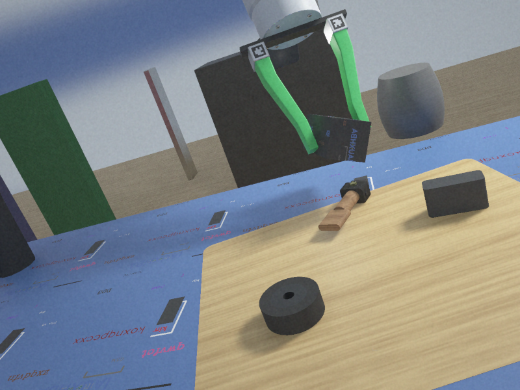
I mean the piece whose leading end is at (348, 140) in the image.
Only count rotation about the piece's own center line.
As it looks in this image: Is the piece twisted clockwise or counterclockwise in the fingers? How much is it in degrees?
25.9° clockwise
